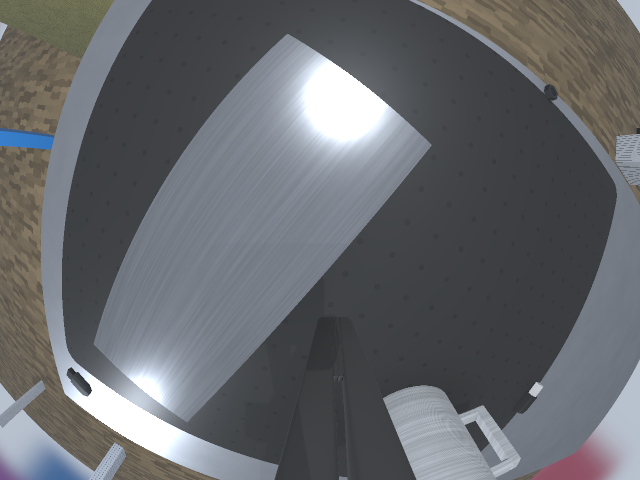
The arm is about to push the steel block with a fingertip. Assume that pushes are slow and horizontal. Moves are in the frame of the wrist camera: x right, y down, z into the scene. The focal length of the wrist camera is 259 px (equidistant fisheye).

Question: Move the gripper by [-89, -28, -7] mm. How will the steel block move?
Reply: It slides, and turns clockwise by about 40° (seen from above).

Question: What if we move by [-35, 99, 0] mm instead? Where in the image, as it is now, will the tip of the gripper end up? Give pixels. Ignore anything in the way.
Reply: [277, 452]

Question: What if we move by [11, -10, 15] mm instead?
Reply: [352, 294]

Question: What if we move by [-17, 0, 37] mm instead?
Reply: [304, 302]

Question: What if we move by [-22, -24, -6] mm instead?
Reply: [289, 273]
